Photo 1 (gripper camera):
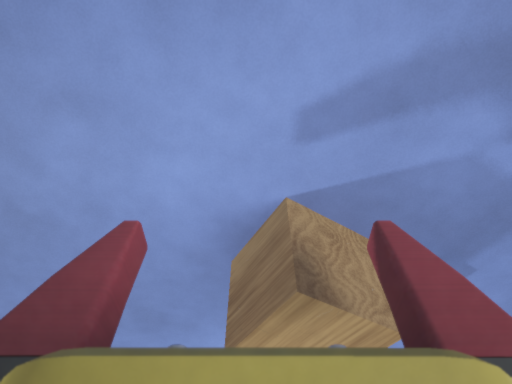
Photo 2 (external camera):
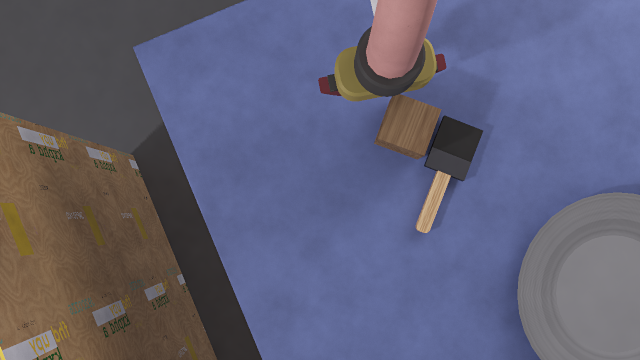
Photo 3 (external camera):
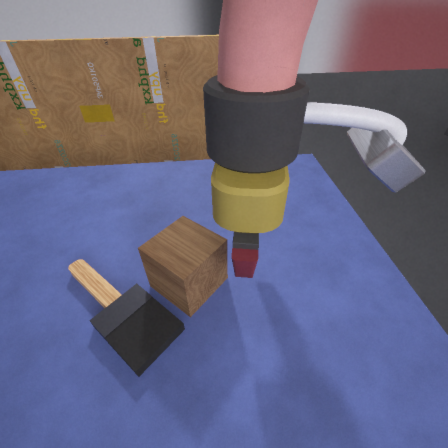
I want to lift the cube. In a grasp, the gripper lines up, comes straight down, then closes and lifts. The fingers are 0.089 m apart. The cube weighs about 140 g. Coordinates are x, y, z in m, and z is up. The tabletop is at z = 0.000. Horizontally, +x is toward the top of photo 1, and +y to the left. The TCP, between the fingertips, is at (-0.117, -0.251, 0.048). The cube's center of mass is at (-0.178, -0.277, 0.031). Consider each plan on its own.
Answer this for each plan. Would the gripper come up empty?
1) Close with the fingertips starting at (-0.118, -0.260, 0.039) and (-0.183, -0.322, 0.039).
Yes.
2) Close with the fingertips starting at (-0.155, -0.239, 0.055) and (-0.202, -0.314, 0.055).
No.
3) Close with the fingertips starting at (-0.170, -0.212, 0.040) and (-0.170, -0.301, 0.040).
Yes.
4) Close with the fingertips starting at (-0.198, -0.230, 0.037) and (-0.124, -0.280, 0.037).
No.
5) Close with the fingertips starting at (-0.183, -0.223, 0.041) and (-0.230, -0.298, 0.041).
No.
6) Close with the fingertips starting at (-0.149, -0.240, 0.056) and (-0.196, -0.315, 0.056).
No.
